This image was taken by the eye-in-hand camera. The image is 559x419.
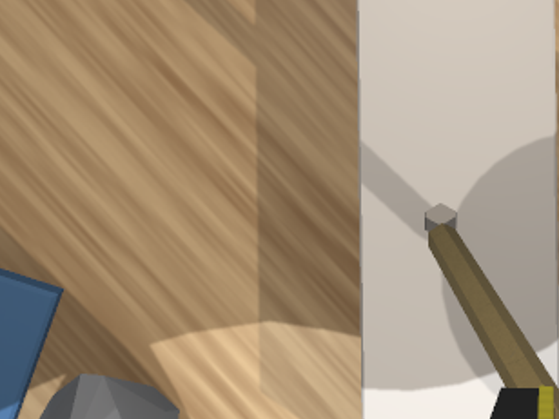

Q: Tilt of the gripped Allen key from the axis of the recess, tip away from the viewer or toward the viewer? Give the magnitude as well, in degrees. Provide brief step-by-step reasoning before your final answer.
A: Tip at [441, 236]
30 mm back along its center line: [503, 341]
If it were straight, that would be at [440, 325]
The difference has a component of 21.3 px away from the viewer
At about 8.15 px/mm, that's 21.3 / 8.15 = 2.6 mm
Its rear end leans asin(2.6 / 30) = 5° that way, so its tip points toward the viewer
Answer: Toward, 5 degrees
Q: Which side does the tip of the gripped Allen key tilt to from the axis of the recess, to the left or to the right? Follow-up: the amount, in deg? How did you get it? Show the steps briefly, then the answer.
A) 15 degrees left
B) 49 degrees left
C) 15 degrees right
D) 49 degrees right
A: Tip at [441, 236]
30 mm back along its center line: [503, 341]
If it were straight, that would be at [440, 325]
The difference has a component of 63.7 px to the right
At about 8.13 px/mm, that's 63.7 / 8.13 = 7.8 mm
Its rear end leans asin(7.8 / 30) = 15° that way, so its tip points to the left
Answer: A
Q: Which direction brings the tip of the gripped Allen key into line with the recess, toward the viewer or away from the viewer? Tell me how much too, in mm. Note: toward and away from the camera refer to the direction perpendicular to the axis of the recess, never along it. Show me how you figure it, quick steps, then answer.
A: Tip at [441, 236], recess at [440, 220]
Gap along the axis ≈ 0.7 mm
Pushed straight in, it lands at [441, 235]
Its miss has a component of 14.7 px away from the viewer
Scale that way ≈ 6.3 px/mm
Offset = 14.7 / 6.3 = 2.3 mm
Answer: Toward, 2.3 mm
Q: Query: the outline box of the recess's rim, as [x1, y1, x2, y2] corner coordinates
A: [424, 203, 456, 237]
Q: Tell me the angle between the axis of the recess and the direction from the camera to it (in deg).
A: 19 degrees
